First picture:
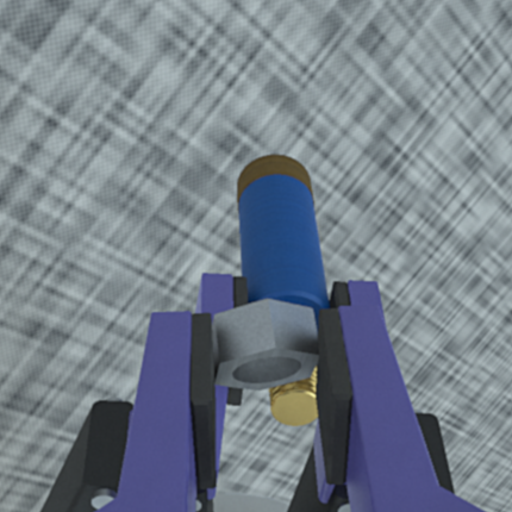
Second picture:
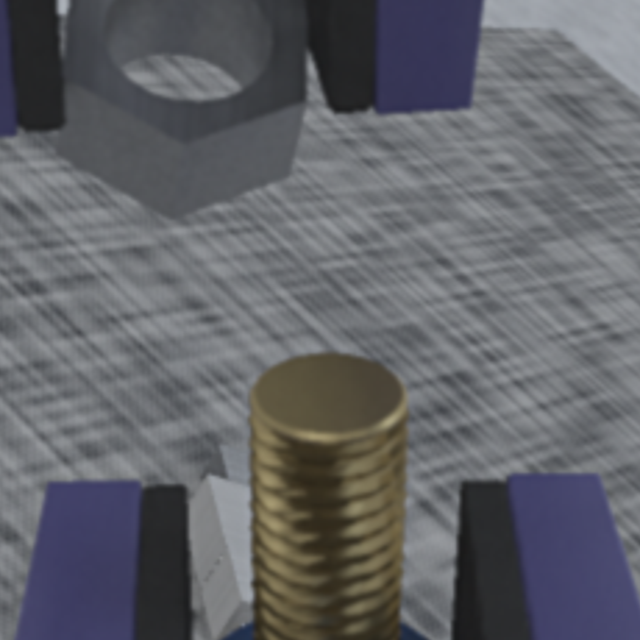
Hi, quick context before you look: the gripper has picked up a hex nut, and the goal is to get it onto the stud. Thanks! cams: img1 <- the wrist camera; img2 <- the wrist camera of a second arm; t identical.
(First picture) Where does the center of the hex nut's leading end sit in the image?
(259, 322)
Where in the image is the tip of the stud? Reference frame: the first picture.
(296, 409)
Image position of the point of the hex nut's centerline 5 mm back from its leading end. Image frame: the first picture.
(265, 357)
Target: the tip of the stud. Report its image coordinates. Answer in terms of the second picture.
(328, 392)
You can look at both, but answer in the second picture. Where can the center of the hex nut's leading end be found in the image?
(175, 116)
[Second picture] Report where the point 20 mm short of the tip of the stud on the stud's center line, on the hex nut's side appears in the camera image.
(332, 7)
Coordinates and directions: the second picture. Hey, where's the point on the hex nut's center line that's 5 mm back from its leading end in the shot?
(184, 57)
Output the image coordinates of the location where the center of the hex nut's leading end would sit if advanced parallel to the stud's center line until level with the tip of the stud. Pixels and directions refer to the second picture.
(177, 191)
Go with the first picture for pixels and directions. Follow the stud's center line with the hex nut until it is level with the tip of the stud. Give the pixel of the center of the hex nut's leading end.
(258, 299)
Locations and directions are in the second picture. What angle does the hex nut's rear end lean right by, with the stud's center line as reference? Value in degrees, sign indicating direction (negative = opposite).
7.9
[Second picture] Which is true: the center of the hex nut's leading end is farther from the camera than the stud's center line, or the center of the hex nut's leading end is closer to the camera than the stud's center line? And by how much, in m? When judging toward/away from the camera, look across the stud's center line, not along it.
farther, 0.0209 m
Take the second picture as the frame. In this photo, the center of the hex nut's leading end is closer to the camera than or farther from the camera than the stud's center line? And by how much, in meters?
farther, 0.0209 m
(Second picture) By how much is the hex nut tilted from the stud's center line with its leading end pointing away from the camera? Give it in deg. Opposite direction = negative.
24.5
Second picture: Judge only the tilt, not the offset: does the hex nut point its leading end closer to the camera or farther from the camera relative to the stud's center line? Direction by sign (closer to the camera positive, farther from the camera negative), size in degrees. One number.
-24.5
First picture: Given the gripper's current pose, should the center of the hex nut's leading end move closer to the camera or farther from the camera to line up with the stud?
farther
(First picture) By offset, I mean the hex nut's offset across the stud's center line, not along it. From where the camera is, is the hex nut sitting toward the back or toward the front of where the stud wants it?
front
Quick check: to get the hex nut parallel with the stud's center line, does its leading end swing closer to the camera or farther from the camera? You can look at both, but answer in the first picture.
farther
